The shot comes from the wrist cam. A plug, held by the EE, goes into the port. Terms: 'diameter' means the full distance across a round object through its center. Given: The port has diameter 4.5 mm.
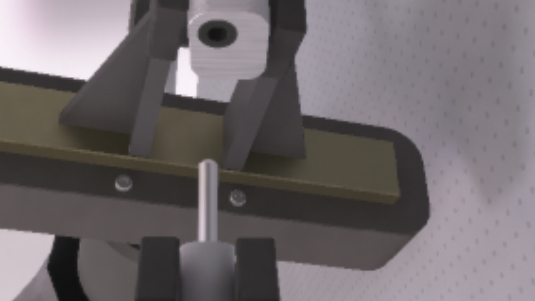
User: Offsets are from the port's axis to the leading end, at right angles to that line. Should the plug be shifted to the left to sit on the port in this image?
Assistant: No
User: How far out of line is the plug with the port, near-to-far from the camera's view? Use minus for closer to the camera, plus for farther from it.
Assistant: +4.3 mm
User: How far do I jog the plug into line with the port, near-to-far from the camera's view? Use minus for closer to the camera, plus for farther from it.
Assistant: -4.3 mm
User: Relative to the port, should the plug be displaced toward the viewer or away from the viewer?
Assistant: Toward the viewer
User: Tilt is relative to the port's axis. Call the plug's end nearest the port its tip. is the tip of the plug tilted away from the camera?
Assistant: no
